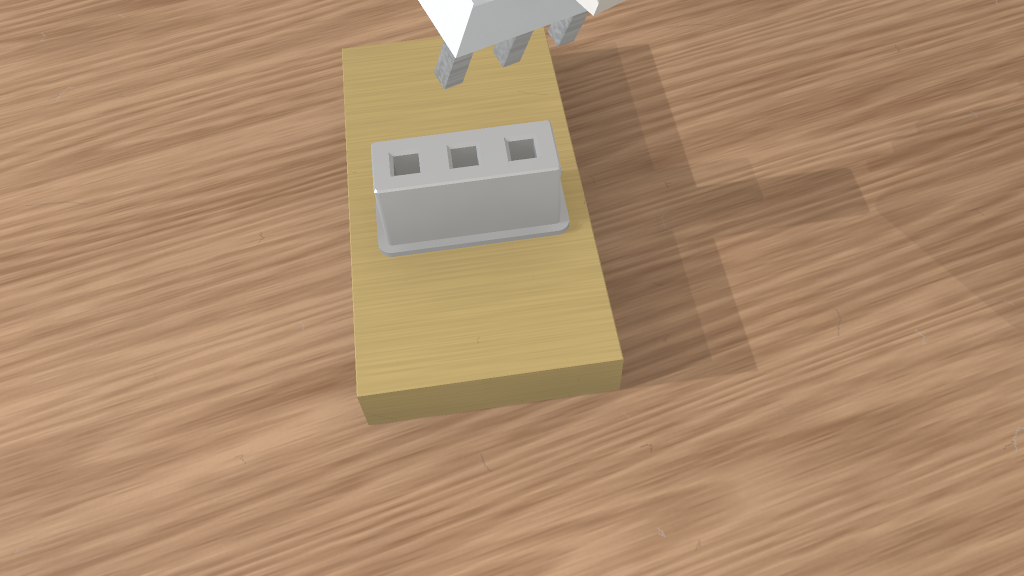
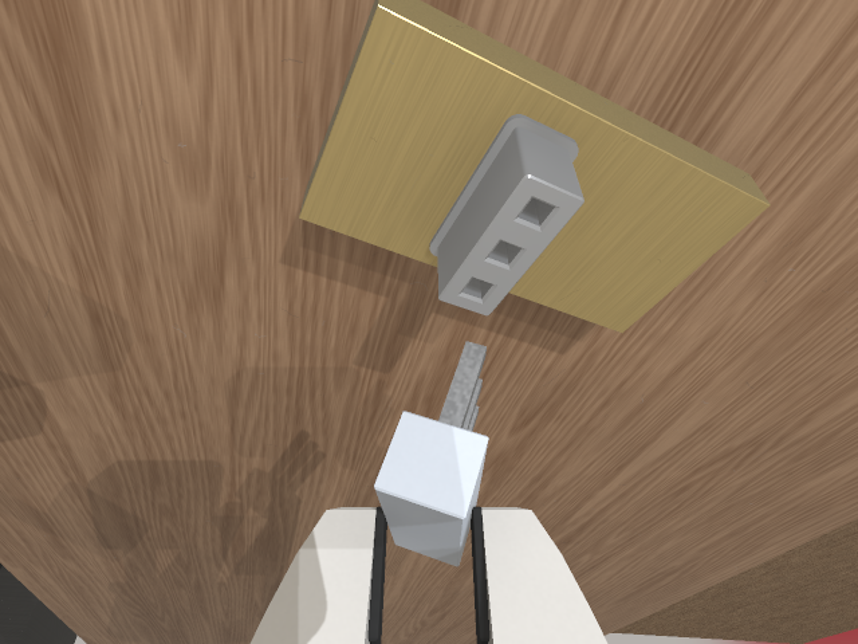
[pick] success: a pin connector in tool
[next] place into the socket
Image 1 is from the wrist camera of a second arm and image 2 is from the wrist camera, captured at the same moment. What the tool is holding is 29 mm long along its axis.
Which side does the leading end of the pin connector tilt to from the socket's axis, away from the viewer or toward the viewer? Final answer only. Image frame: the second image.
Toward

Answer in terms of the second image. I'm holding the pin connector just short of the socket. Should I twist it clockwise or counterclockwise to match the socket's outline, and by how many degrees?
Clockwise, 26 degrees.

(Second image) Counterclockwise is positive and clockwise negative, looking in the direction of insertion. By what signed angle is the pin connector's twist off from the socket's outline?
+26°

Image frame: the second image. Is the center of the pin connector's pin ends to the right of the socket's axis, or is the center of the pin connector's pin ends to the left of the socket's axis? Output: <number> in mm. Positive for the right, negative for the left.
-8.9

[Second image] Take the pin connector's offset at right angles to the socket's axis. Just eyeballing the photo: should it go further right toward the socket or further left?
It should go further right.

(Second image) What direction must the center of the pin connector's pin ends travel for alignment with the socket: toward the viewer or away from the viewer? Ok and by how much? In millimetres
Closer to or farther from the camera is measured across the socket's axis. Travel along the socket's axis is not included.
5.2 mm toward

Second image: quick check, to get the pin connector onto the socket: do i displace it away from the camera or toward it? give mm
toward the camera, 5.2 mm
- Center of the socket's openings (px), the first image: (464, 154)
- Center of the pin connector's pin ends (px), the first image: (506, 56)
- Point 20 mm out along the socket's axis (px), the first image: (455, 81)
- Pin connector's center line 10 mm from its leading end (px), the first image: (521, 19)
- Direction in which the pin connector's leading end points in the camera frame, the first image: [-0.26, 0.37, 0.89]
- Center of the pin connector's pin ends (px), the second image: (472, 381)
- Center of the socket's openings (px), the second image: (505, 255)
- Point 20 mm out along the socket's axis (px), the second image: (514, 325)
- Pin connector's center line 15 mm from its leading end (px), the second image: (449, 454)
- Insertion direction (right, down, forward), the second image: [0.00, -0.75, 0.66]
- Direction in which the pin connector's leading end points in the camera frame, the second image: [0.32, -0.80, 0.51]
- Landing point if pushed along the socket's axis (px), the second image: (466, 276)
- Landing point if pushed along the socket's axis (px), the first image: (512, 165)
